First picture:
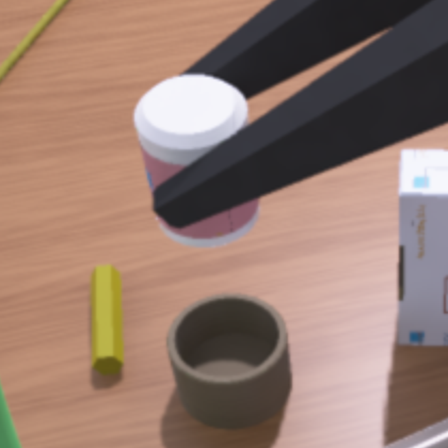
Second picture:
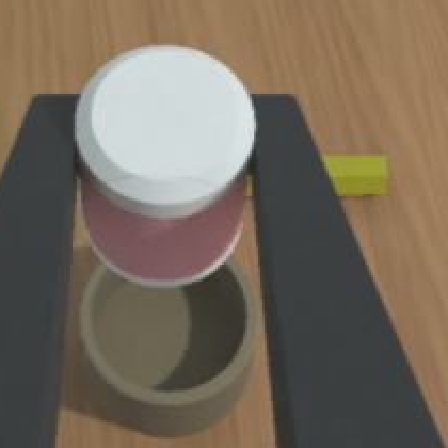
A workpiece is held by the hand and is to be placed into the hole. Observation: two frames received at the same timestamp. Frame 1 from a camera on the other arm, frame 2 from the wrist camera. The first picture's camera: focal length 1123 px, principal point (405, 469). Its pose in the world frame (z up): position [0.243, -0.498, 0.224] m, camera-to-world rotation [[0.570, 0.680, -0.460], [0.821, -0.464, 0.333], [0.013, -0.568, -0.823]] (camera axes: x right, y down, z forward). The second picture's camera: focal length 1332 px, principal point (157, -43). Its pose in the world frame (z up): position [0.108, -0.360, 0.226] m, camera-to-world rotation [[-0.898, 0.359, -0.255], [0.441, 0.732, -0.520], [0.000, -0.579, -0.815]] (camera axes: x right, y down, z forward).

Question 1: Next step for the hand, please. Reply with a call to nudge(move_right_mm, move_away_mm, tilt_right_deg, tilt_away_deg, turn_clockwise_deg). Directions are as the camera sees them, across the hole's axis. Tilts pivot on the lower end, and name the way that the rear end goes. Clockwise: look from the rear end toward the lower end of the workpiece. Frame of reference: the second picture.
nudge(1.1, 0.9, 0, 0, 0)
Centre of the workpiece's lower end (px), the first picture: (209, 218)
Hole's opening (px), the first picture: (226, 336)
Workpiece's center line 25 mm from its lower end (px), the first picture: (192, 121)
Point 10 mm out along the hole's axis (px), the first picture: (221, 307)
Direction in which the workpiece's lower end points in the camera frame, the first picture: [-0.01, 0.57, 0.82]
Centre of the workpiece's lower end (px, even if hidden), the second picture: (162, 217)
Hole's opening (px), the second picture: (168, 313)
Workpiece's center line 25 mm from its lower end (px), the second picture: (164, 129)
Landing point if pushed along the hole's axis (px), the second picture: (162, 318)
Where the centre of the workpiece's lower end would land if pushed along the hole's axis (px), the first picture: (230, 339)
